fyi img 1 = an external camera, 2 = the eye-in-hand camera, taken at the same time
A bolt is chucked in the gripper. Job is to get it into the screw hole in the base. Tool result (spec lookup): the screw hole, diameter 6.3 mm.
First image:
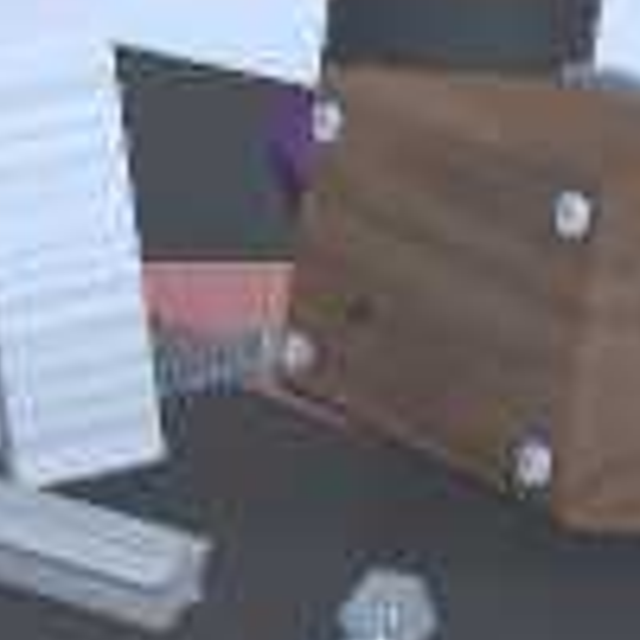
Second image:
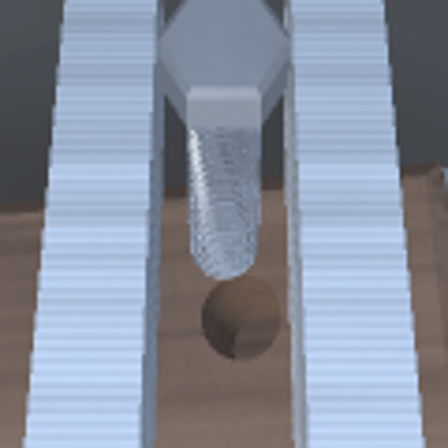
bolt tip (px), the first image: (264, 352)
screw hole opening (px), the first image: (359, 329)
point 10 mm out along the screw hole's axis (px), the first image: (280, 328)
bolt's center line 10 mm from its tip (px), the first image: (175, 371)
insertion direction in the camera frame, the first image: [0.83, -0.02, 0.56]
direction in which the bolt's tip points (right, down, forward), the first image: [0.92, -0.23, 0.32]
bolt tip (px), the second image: (223, 248)
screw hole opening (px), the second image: (241, 317)
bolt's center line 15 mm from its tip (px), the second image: (223, 136)
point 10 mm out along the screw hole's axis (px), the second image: (219, 292)
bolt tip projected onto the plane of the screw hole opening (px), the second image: (248, 279)
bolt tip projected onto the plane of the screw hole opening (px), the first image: (352, 353)
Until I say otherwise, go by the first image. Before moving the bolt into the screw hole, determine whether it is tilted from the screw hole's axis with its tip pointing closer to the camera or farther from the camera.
closer
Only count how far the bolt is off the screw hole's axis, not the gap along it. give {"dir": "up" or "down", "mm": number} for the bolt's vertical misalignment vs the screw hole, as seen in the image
{"dir": "down", "mm": 3}
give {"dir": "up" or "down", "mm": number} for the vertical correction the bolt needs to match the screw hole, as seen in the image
{"dir": "up", "mm": 3}
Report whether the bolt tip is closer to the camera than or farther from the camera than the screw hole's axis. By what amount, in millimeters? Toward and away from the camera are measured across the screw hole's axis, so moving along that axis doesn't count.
1 mm farther
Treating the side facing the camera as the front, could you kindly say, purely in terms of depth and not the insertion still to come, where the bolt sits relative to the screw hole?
Behind it
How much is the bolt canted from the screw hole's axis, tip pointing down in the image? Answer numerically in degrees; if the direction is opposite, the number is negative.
-13
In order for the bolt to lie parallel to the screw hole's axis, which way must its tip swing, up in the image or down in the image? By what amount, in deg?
13 degrees down
